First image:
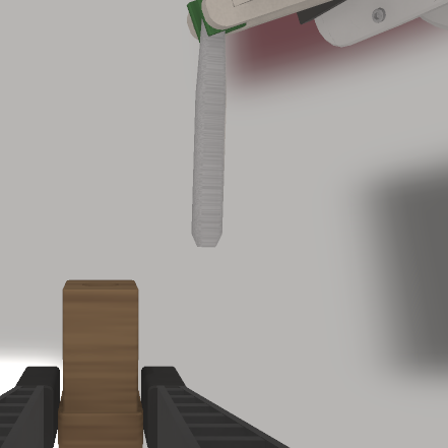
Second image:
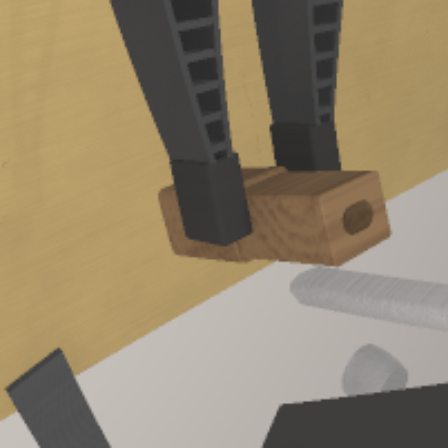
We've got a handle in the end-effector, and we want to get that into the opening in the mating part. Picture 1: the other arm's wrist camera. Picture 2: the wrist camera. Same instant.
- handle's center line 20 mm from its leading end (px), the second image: [369, 295]
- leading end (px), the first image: [206, 246]
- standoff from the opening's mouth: 11.2 mm

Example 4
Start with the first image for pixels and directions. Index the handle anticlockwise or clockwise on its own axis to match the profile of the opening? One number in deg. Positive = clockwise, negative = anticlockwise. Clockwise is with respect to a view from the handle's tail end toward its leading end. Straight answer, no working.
11

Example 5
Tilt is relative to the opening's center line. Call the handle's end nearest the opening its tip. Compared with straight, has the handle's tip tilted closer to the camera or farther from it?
Closer to the camera.
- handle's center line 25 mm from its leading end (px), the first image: [208, 164]
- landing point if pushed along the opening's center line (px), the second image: [264, 279]
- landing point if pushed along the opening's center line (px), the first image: [205, 283]
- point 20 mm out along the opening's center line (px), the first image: [100, 218]

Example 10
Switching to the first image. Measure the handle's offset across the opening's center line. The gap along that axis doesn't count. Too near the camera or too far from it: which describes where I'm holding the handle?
Too far from it.

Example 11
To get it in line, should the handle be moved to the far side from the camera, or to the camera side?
To the camera side, 6.1 mm.
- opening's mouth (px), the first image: [100, 284]
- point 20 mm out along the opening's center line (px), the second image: [421, 219]
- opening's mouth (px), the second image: [358, 217]
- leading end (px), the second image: [299, 283]

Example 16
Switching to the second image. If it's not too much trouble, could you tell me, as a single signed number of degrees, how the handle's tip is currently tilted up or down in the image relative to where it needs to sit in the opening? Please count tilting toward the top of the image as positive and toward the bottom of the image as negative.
+2°

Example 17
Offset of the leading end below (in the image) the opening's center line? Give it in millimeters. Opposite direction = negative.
15.5

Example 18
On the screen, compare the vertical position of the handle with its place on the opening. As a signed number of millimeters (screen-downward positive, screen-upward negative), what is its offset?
+15.5 mm

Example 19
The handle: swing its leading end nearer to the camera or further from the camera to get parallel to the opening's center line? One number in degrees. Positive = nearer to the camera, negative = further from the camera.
0
